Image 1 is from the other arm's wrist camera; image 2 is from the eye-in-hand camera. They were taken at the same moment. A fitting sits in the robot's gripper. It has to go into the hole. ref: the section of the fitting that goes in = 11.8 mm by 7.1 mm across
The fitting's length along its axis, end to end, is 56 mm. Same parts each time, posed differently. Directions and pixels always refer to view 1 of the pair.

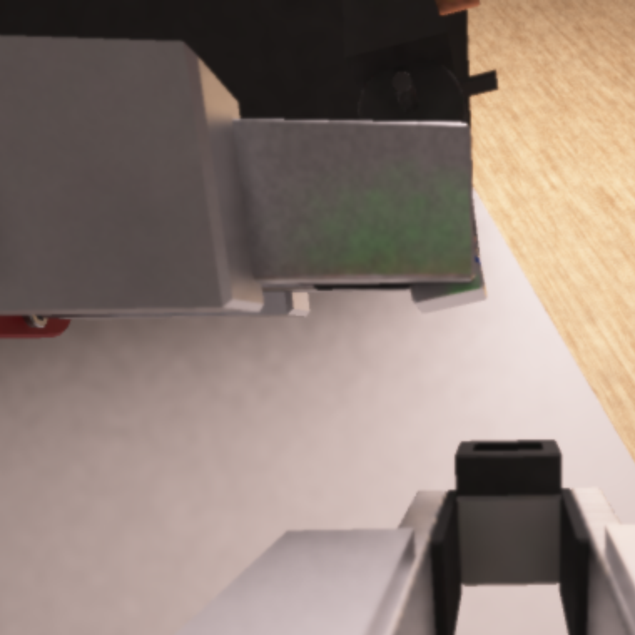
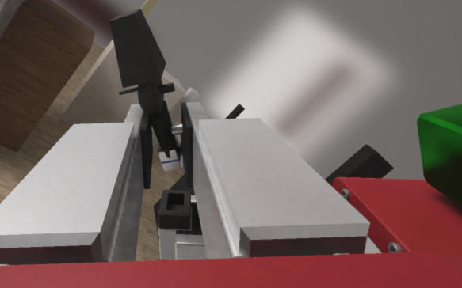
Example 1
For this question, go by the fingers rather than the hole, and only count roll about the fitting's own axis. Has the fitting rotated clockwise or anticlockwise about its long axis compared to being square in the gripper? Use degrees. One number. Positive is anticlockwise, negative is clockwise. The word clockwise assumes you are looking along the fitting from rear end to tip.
-7
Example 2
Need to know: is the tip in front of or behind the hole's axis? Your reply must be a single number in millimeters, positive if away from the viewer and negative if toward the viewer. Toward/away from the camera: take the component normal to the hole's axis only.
-0.5
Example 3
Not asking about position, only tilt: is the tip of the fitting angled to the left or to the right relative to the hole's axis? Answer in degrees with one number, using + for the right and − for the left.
+10
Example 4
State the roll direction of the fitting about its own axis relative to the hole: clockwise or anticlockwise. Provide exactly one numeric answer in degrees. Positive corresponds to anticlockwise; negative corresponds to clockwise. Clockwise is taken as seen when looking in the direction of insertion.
-1
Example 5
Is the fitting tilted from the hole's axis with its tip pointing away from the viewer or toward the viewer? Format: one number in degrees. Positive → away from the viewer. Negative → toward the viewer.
-14
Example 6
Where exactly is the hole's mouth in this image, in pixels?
[508, 446]
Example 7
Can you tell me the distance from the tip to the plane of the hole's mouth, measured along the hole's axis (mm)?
24.3

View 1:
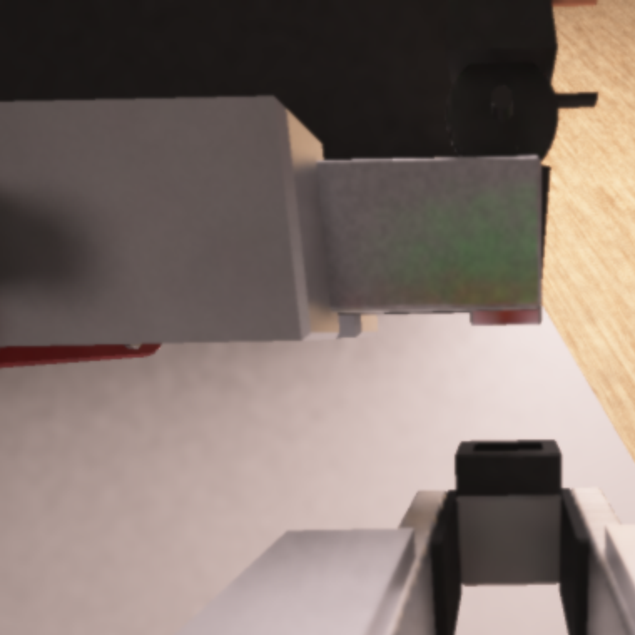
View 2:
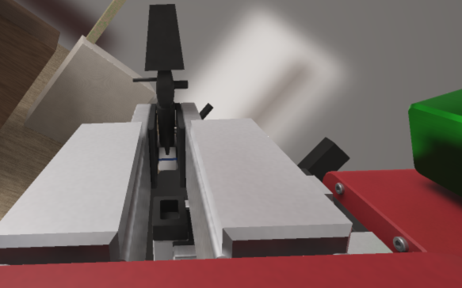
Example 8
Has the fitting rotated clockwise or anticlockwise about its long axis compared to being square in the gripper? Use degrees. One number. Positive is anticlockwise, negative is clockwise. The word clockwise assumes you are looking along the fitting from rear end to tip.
0
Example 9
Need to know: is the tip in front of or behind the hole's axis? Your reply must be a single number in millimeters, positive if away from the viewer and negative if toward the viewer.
0.0
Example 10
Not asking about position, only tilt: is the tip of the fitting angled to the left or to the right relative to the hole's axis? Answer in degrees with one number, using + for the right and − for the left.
0
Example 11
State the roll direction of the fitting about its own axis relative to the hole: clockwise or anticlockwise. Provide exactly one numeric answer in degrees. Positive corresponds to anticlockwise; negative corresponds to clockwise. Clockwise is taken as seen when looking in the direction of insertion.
0
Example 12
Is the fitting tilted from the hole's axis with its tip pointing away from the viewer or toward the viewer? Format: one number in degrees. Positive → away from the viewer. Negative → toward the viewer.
0
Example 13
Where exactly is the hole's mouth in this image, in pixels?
[508, 446]
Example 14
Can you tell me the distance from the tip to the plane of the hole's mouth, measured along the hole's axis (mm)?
20.5

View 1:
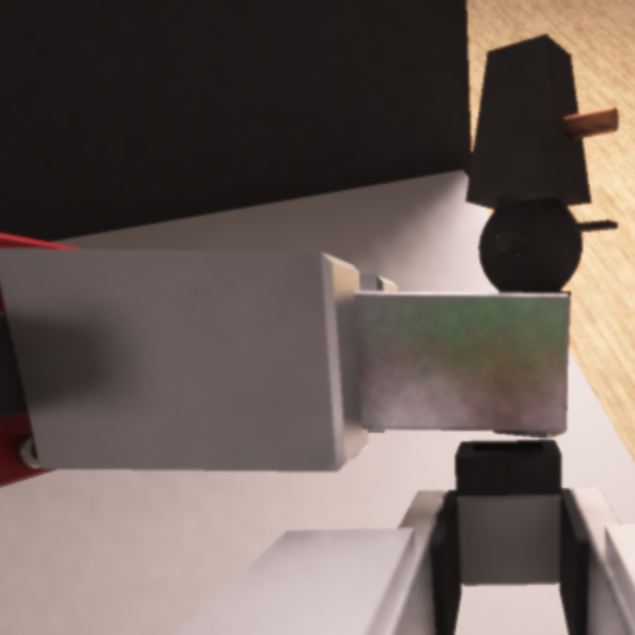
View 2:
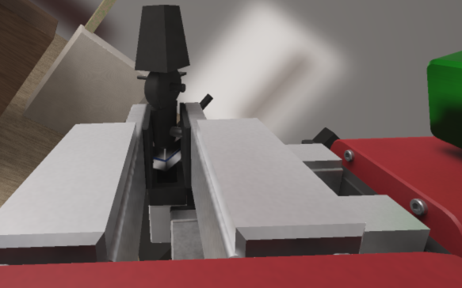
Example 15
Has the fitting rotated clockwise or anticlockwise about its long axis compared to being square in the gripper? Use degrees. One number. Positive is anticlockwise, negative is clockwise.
-32
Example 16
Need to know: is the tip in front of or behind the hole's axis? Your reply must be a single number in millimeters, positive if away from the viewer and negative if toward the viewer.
+0.2
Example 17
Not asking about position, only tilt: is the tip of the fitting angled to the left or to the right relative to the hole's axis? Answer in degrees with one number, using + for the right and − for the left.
0
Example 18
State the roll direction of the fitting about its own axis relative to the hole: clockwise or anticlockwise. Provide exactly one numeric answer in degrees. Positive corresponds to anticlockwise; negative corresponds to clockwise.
-32
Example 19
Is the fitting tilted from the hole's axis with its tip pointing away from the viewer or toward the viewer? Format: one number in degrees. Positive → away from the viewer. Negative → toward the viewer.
0
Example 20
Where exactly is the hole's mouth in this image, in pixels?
[508, 446]
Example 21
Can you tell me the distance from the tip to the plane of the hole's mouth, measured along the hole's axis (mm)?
2.3

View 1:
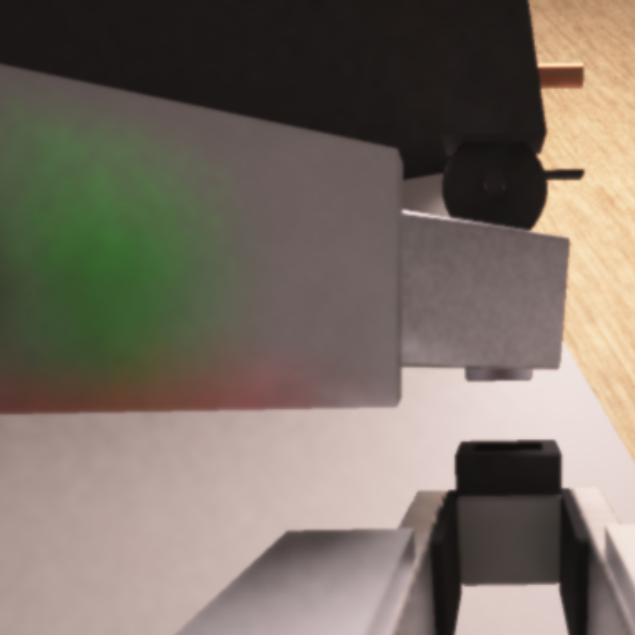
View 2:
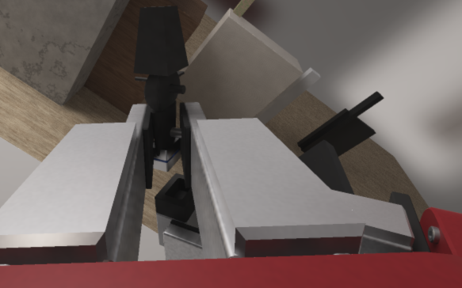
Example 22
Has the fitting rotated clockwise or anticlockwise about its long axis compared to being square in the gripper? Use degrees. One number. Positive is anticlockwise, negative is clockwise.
-29
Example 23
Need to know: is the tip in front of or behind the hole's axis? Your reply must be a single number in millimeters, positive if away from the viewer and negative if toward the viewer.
+4.3
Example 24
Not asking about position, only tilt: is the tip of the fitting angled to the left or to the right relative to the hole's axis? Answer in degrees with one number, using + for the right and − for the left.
0
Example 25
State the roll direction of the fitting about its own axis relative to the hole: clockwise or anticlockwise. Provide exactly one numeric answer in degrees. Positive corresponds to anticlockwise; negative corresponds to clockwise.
+2
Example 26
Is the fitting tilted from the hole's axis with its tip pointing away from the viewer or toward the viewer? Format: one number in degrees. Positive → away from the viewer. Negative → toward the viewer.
+2
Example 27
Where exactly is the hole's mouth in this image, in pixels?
[508, 446]
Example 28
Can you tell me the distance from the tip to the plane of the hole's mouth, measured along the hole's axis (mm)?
11.4

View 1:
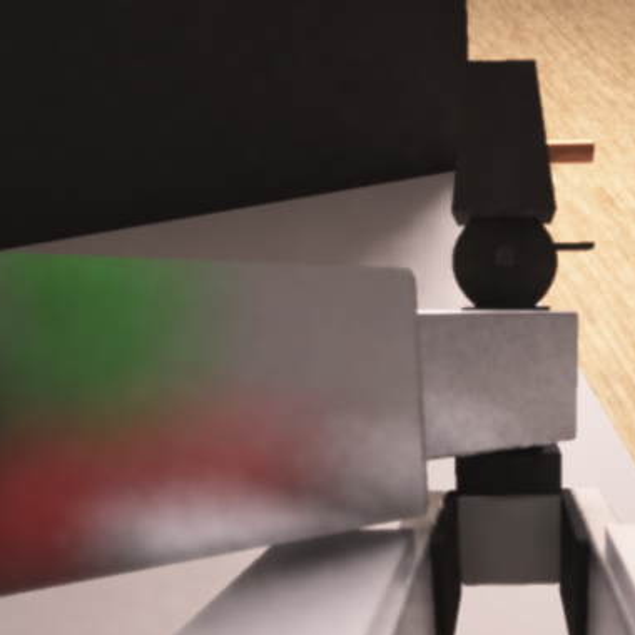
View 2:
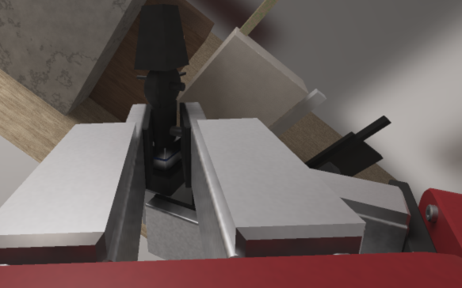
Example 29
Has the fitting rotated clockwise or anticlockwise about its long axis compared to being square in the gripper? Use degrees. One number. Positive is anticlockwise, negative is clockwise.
-32
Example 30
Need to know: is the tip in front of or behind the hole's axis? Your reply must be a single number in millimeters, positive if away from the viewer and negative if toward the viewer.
0.0
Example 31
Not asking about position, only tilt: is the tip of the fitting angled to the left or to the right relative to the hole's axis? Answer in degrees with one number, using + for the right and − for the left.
0
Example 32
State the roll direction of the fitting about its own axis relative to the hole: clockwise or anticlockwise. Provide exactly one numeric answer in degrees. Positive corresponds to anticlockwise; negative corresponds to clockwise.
0
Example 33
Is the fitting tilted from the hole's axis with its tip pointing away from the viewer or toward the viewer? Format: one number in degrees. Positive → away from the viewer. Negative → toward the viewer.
0
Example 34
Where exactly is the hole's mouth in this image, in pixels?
[508, 446]
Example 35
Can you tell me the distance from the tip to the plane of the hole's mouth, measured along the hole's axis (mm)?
0.2

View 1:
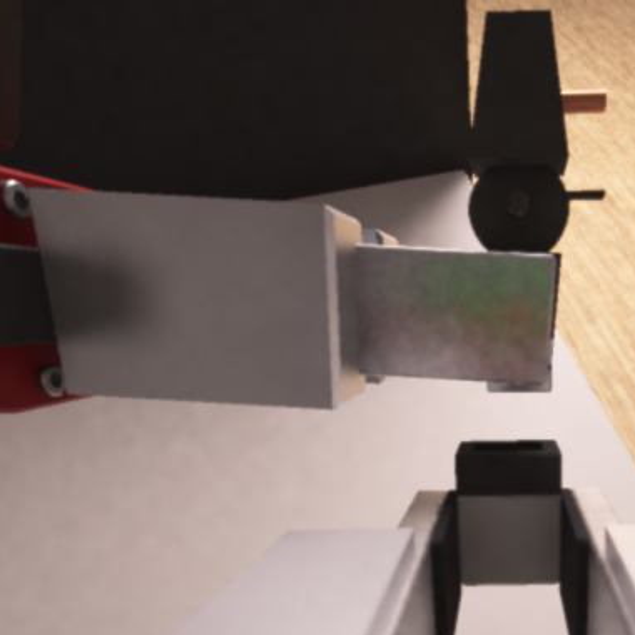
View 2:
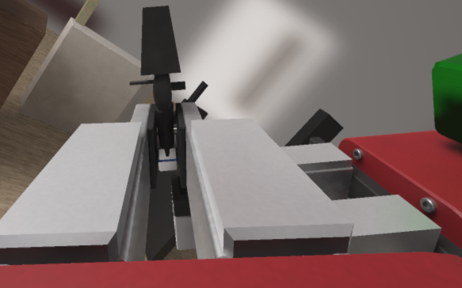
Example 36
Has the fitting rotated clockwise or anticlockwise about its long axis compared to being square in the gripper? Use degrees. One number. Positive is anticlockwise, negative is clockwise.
0
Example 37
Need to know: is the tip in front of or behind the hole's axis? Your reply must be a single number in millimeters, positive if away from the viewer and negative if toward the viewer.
+7.1
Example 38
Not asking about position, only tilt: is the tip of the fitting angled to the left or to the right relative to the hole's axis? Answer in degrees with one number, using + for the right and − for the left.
-1
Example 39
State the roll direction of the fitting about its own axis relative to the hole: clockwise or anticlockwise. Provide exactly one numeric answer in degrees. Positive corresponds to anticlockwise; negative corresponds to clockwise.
-2
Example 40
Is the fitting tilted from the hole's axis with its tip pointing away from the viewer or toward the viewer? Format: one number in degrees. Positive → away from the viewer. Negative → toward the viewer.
0
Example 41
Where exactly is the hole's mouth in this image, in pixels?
[508, 446]
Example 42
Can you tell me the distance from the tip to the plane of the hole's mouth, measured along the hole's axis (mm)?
9.0
